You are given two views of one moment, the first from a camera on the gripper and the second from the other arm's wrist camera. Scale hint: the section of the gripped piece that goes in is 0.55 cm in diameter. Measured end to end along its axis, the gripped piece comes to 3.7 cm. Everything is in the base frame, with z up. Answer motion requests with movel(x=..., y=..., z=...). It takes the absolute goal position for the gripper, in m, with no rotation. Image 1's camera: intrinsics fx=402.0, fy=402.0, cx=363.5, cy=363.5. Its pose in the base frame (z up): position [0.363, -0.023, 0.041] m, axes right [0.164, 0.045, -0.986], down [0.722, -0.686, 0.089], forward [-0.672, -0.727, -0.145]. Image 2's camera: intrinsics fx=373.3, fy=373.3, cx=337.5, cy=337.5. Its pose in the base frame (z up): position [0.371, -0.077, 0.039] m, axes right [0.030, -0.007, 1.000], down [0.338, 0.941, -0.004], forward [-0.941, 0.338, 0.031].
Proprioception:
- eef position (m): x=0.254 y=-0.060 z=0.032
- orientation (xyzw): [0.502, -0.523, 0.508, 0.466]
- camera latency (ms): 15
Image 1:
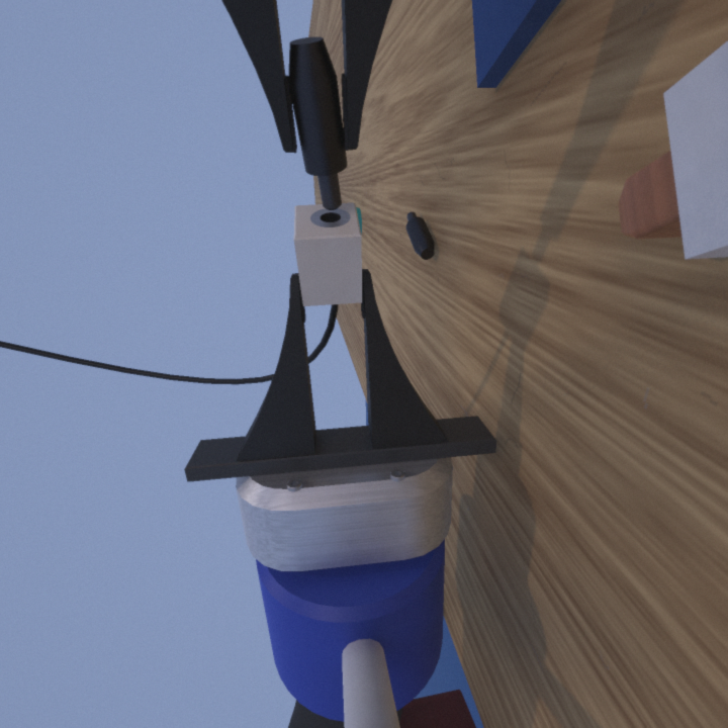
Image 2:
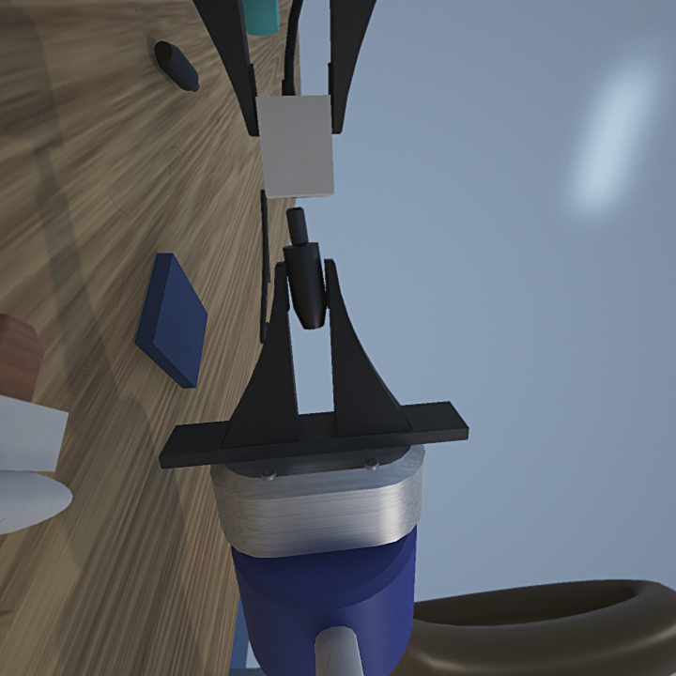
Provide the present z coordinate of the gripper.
0.032 m
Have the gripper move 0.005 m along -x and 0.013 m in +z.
movel(x=0.249, y=-0.060, z=0.045)
